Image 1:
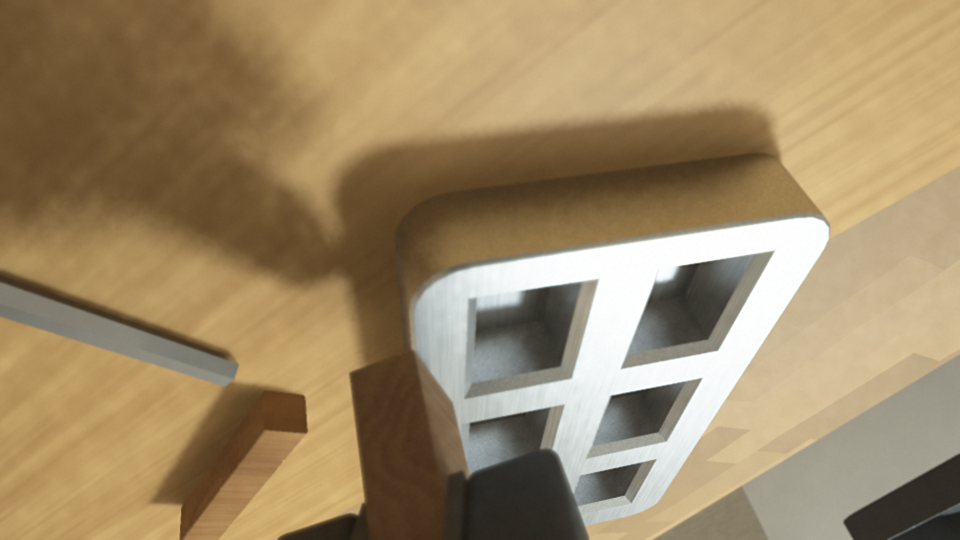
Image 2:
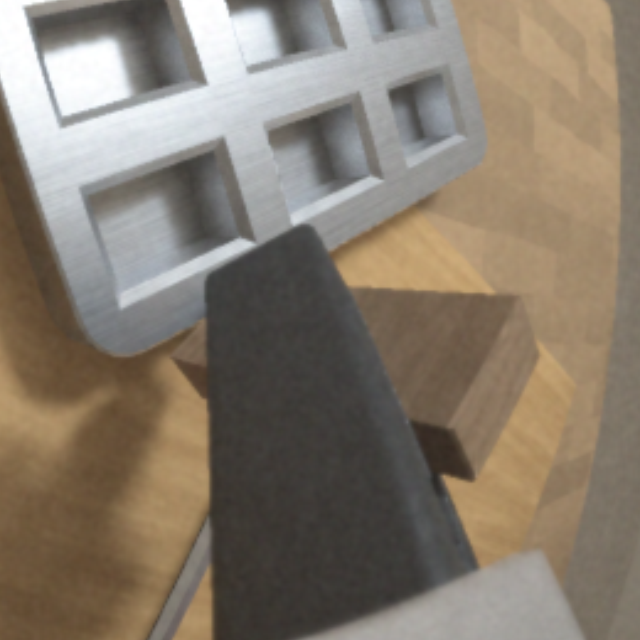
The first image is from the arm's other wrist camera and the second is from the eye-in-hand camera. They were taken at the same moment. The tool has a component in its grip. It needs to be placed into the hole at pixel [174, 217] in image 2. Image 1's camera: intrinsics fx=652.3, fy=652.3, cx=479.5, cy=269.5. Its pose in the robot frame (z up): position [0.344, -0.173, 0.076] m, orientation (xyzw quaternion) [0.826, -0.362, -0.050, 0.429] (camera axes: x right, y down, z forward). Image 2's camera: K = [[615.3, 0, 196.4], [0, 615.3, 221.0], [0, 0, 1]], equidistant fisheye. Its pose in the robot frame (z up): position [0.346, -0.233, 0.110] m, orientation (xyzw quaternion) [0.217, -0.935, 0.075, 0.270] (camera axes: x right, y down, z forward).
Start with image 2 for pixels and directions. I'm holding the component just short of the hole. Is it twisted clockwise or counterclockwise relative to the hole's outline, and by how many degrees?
Counterclockwise, 18 degrees.
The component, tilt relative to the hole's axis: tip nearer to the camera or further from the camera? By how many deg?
1 degree nearer
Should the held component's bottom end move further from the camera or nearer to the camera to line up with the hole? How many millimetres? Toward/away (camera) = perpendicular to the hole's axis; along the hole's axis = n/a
9 mm nearer
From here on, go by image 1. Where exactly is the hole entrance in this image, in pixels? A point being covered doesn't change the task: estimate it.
[526, 343]
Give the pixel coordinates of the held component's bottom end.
[404, 386]
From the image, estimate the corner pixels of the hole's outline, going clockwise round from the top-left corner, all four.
[480, 304], [587, 286], [563, 375], [474, 392]
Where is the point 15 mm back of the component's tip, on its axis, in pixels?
[420, 474]
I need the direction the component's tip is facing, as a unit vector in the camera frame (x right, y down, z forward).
[-0.23, -0.76, 0.61]
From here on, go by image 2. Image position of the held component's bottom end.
[221, 337]
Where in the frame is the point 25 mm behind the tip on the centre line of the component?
[322, 357]
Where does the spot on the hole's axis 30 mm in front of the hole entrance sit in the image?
[286, 211]
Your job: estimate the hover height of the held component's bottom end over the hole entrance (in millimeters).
5
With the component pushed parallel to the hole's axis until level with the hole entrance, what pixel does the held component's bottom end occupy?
[205, 334]
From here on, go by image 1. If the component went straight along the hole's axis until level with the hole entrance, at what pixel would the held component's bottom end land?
[399, 361]
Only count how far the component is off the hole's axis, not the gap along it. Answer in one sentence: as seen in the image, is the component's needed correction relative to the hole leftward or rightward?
Its needed correction is rightward.
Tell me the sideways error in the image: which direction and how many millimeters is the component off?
Left, 22 mm
